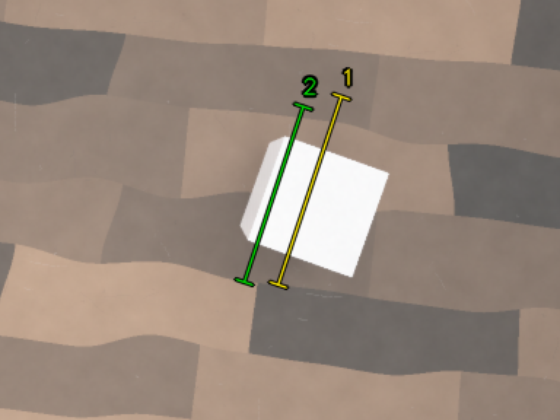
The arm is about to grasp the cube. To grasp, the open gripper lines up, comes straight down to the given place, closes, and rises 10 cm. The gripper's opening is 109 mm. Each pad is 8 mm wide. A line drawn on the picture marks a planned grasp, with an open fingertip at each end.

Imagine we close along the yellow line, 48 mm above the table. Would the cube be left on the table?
No
